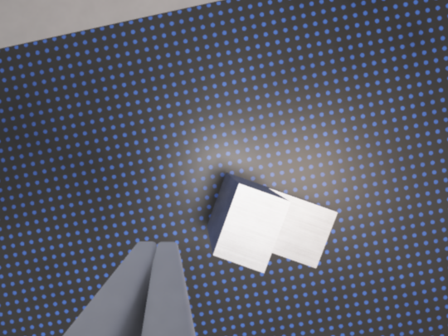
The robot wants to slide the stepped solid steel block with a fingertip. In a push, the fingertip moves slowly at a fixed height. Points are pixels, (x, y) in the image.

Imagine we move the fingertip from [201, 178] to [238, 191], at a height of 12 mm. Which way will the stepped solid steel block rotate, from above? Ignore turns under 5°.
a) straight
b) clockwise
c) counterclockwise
b
